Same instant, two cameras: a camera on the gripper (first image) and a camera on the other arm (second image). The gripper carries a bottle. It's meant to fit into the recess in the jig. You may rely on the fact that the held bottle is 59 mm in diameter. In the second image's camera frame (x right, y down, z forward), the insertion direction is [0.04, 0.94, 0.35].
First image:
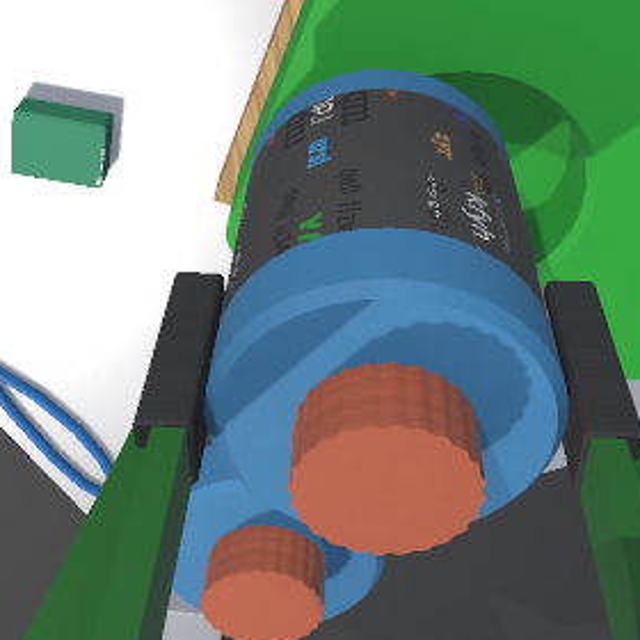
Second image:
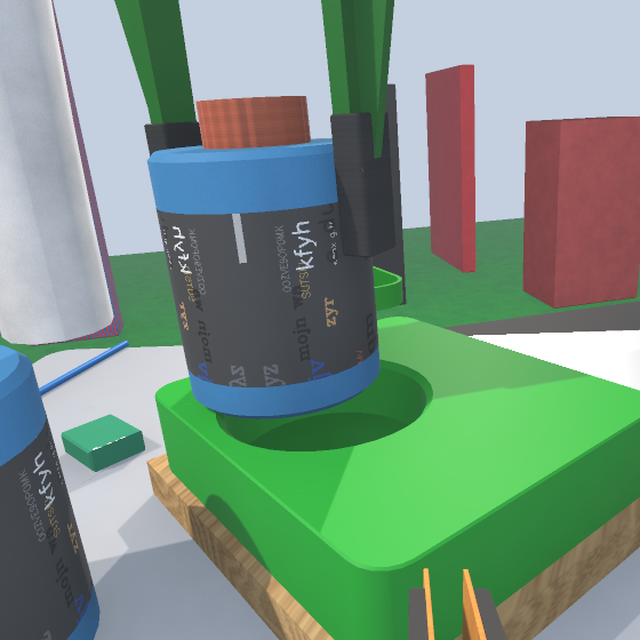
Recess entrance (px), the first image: (457, 195)
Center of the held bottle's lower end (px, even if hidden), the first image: (380, 179)
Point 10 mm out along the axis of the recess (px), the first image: (461, 220)
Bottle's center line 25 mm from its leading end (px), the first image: (381, 247)
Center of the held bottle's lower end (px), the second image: (289, 378)
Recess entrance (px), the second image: (326, 396)
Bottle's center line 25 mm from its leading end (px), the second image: (279, 304)
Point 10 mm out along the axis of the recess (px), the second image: (323, 366)
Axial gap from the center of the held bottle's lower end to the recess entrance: 1 mm
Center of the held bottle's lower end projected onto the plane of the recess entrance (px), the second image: (289, 381)
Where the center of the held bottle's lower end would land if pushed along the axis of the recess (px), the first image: (380, 177)

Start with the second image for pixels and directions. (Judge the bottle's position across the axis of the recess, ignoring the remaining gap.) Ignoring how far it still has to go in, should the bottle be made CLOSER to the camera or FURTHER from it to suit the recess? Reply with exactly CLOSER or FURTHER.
CLOSER

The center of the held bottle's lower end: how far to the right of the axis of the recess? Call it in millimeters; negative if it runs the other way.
-11

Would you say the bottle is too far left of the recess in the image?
Yes

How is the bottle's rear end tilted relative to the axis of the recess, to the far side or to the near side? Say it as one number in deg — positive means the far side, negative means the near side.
0

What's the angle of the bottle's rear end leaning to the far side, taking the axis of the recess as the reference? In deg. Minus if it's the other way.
0

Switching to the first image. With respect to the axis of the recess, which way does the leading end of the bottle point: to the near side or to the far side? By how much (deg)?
1 degree to the near side
